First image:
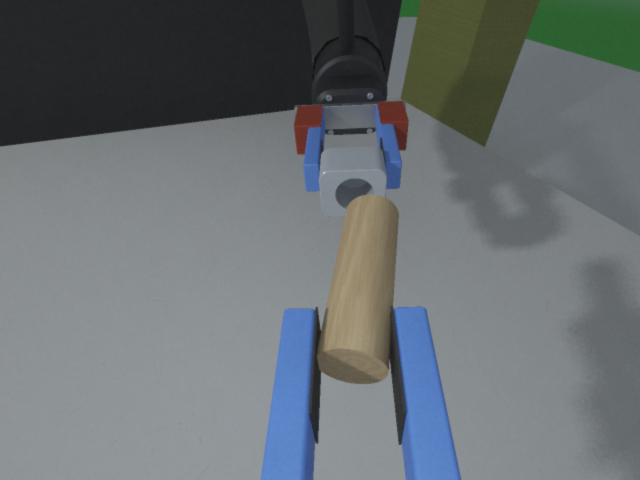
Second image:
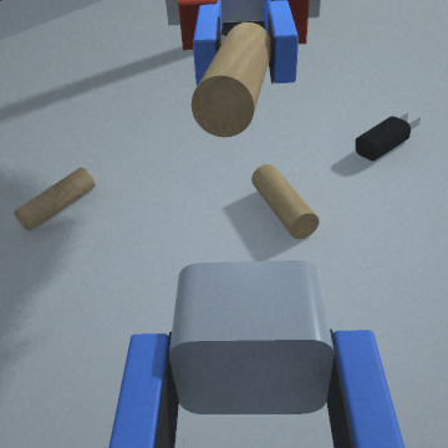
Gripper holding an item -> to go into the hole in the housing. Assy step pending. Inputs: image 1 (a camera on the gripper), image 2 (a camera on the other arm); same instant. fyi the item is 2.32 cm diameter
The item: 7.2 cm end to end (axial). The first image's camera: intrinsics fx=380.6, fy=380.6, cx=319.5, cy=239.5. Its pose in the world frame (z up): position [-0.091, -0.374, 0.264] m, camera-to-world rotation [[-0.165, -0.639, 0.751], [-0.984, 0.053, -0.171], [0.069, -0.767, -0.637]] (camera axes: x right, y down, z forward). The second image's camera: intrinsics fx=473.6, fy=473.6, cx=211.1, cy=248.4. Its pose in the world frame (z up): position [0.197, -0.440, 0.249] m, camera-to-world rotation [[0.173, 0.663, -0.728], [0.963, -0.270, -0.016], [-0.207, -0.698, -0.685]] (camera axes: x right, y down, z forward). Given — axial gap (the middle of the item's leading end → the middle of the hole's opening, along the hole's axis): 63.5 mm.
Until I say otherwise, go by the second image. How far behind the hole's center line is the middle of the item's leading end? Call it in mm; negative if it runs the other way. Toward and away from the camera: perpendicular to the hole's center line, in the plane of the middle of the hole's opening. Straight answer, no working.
-33.5

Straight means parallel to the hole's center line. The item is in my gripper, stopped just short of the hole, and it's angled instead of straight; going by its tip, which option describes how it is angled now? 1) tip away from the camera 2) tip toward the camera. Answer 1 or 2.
2

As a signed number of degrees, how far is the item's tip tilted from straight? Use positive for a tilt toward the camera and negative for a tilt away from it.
+3°

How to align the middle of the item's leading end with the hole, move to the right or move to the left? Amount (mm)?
7.9 mm right

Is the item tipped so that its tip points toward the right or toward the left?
Its tip points toward the left.

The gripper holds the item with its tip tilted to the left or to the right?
The tip is tilted to the left.
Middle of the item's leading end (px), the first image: (372, 215)
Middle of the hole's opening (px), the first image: (354, 194)
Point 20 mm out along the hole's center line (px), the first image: (355, 214)
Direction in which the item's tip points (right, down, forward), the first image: [0.18, -0.71, 0.68]
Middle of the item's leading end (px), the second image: (222, 107)
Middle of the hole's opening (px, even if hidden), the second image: (245, 301)
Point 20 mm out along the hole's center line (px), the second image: (244, 257)
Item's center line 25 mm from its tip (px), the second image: (232, 83)
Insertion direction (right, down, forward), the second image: [-0.04, 0.67, -0.74]
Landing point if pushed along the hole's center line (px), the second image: (218, 216)
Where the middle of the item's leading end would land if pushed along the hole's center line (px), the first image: (365, 145)

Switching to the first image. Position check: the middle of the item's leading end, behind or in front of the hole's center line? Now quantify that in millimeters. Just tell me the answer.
33.4 mm in front

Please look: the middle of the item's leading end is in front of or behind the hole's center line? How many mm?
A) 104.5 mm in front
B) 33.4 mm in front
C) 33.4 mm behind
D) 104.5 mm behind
B
